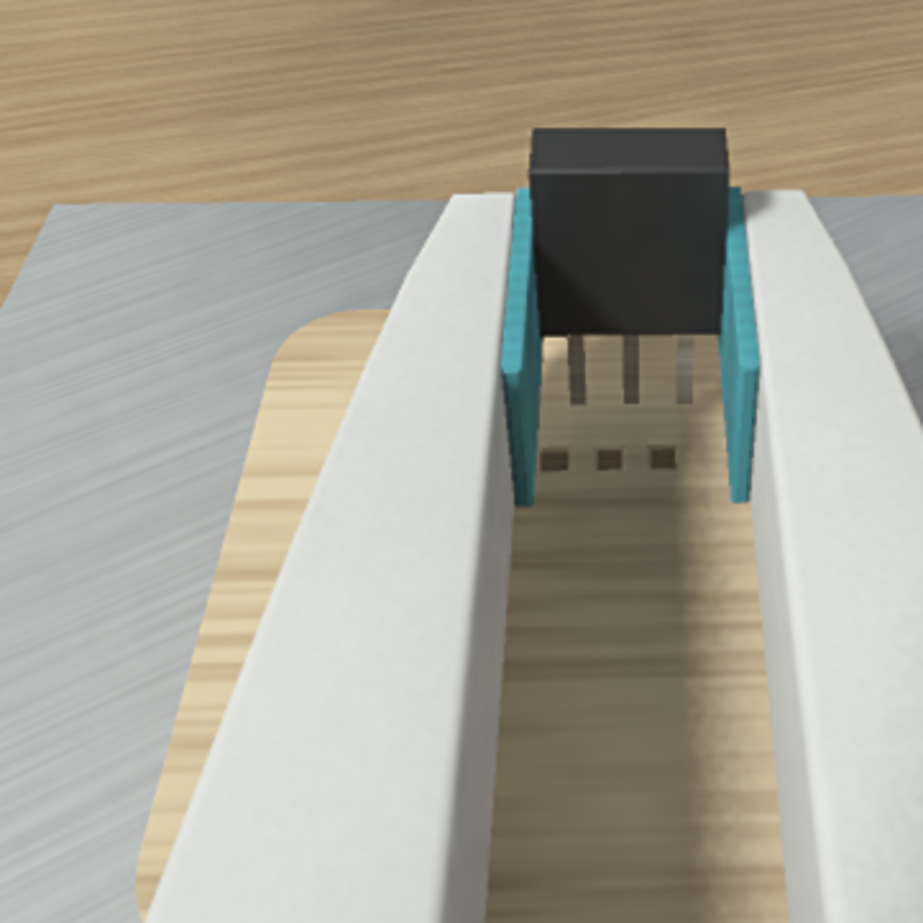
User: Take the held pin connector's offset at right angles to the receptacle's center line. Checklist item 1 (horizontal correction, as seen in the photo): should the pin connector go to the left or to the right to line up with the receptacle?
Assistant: Left
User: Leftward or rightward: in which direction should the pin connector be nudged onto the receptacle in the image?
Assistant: Leftward
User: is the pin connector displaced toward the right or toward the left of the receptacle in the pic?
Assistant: toward the right
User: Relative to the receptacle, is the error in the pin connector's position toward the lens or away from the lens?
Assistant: Away from the lens
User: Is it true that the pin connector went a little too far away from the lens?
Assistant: Yes
